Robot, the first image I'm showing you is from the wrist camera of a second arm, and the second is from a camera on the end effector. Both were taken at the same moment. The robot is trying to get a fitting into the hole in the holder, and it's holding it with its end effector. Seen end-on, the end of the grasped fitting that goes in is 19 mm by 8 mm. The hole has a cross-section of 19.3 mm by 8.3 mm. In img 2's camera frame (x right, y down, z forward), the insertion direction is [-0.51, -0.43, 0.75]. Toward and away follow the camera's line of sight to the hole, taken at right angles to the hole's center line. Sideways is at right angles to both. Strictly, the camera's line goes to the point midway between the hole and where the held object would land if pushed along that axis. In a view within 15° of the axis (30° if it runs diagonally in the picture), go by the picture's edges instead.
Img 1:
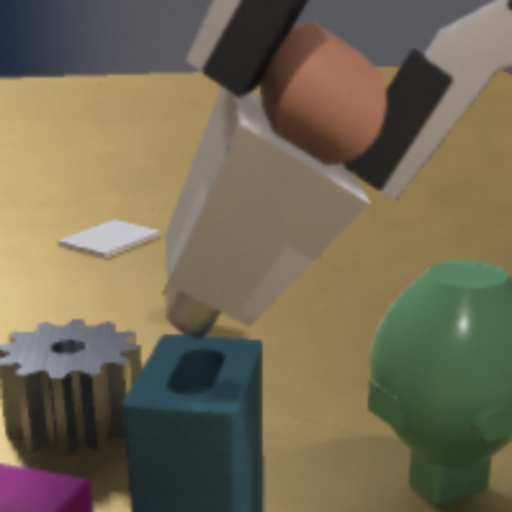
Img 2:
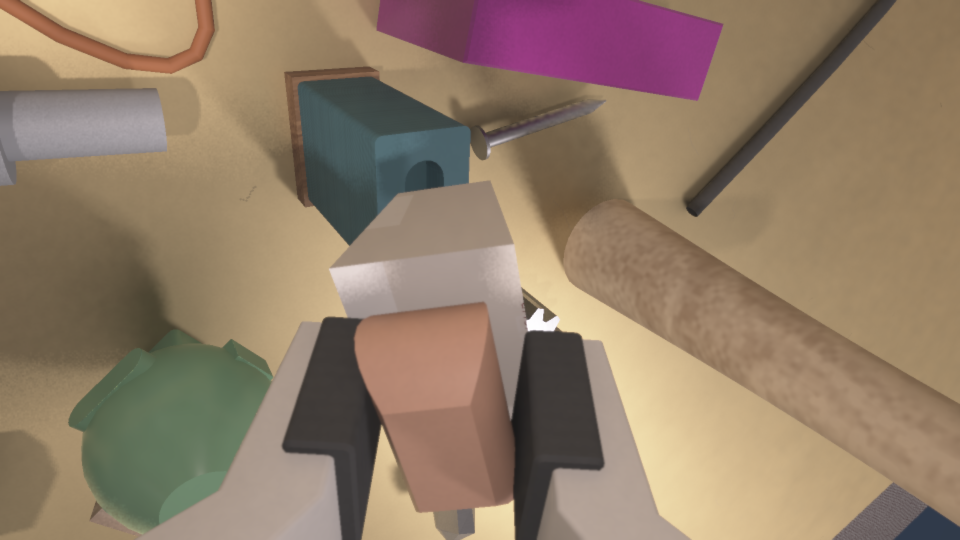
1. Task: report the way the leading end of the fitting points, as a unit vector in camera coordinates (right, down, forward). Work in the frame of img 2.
[0.01, -0.59, 0.81]
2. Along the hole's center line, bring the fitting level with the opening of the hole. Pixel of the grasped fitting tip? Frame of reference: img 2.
(433, 205)
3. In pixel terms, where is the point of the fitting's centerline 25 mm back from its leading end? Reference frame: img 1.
(257, 193)
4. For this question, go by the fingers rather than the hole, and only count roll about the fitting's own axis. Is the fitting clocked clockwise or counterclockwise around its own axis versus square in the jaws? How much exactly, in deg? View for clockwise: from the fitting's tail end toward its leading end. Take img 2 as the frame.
14° counterclockwise
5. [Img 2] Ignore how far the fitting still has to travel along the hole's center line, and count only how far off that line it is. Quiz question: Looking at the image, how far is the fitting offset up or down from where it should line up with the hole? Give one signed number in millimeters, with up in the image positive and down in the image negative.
+1.4 mm
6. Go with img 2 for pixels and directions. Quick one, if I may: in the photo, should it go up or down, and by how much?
Down, 1.4 mm
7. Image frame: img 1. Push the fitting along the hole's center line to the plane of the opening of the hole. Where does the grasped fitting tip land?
(186, 370)
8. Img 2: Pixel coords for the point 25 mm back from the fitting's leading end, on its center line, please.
(453, 313)
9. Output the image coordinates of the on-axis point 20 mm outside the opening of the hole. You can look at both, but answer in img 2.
(475, 248)
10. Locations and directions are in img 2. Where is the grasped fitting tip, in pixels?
(459, 226)
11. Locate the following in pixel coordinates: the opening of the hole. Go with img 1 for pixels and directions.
(196, 370)
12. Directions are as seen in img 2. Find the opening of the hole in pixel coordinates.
(424, 207)
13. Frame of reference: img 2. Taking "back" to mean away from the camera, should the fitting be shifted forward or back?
forward
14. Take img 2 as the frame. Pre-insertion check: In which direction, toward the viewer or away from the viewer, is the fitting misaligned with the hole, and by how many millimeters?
Away from the viewer, 1.3 mm
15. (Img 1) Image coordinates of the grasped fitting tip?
(183, 314)
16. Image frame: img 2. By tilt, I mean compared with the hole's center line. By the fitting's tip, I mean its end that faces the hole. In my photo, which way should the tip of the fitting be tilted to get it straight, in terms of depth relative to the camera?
Toward the camera
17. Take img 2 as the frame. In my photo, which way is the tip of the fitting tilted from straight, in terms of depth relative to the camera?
Away from the camera
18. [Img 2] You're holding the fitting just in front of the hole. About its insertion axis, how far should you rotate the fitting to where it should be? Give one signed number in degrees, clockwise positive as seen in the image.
+14°
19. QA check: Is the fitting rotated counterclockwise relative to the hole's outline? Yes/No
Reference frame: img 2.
Yes
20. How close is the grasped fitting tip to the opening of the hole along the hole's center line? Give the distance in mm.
10.7 mm
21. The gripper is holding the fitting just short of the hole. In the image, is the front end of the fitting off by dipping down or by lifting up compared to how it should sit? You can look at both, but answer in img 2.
up
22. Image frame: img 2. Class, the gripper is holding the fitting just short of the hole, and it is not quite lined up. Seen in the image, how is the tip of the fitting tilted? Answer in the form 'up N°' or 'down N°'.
up 26°
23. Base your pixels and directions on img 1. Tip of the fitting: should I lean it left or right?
Right.
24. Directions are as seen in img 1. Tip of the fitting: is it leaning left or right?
Left.
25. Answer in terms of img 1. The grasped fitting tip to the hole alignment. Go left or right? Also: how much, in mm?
1.9 mm right
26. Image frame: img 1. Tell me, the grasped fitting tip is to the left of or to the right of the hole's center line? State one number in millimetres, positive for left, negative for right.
+1.9
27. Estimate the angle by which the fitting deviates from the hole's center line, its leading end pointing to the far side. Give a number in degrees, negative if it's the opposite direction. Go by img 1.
-1
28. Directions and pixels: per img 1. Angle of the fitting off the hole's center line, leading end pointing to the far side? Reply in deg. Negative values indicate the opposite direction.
-1
